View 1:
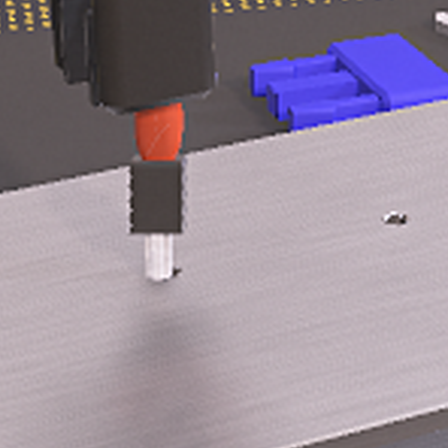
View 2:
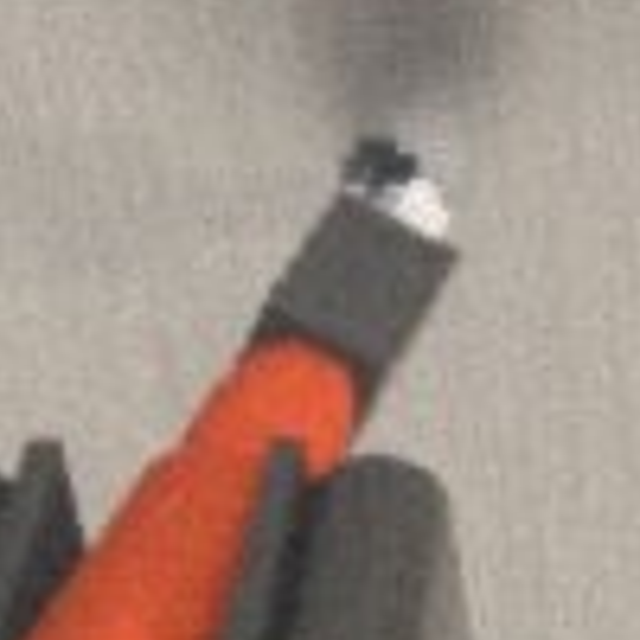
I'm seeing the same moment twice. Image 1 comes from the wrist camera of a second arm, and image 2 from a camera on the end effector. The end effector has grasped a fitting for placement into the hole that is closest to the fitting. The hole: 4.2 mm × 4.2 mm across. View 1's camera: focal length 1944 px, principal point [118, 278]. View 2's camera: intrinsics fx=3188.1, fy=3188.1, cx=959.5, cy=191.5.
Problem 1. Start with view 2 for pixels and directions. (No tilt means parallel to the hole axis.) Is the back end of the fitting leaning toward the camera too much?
Yes
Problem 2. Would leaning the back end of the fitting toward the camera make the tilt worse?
Yes
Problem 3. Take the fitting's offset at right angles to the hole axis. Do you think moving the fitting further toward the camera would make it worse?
No
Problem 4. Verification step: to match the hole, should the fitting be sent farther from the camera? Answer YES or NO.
NO
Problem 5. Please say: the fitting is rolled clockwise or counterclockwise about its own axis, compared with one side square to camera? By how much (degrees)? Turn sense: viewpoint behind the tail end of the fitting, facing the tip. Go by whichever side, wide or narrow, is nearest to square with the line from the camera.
Unclear from this view: probably between 17 degrees clockwise and 11 degrees counterclockwise. A closer look or another angle would help.
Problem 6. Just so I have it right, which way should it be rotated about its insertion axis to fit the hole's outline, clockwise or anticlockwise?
Anticlockwise
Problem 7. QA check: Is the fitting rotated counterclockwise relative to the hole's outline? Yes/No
No
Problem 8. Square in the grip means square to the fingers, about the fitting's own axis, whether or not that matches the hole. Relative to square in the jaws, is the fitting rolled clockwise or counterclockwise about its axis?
Clockwise
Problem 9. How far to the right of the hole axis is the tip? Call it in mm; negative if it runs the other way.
2.4
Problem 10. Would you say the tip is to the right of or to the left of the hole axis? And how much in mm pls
2.4 mm right
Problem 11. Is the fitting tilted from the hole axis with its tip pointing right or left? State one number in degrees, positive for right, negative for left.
11
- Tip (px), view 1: [158, 276]
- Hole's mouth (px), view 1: [167, 272]
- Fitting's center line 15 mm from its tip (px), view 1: [158, 179]
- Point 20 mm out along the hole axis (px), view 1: [159, 151]
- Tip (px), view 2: [416, 208]
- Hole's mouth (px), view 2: [379, 171]
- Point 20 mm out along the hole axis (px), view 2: [320, 414]
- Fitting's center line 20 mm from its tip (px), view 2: [287, 408]
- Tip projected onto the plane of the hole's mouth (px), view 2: [417, 202]
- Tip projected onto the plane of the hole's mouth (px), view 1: [158, 279]
